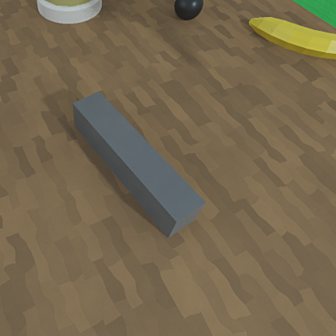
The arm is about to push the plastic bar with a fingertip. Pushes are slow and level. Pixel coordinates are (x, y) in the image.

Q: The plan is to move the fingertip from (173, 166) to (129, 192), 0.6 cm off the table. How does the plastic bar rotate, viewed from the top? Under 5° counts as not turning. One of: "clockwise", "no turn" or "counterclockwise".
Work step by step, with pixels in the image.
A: In the image, it goes mostly left.
The center of mass is at (130, 158). Projected to the push's height, it's at (129, 164).
The push's line passes below the center of mass.
Pushing left, below the center of mass, turns it clockwise.
Answer: clockwise
